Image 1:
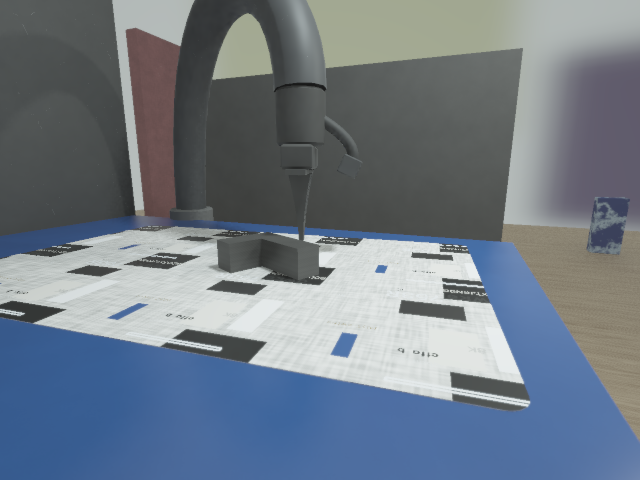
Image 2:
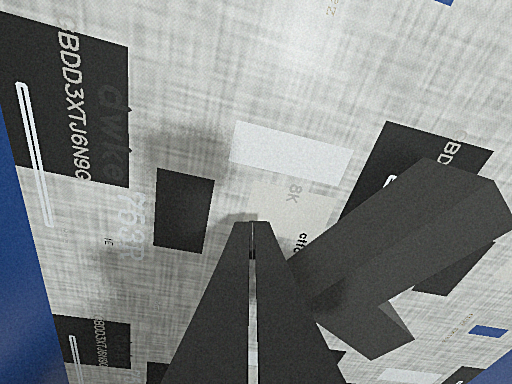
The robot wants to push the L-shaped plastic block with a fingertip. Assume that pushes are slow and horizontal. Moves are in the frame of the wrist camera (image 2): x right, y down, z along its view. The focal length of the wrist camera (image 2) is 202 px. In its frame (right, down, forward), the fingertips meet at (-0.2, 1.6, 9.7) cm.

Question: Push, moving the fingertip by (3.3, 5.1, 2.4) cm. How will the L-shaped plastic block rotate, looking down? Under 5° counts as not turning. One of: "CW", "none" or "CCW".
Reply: CCW

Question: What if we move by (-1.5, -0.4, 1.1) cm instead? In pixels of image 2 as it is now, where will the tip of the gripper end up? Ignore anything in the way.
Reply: (224, 214)

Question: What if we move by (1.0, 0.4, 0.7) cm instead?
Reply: (271, 230)
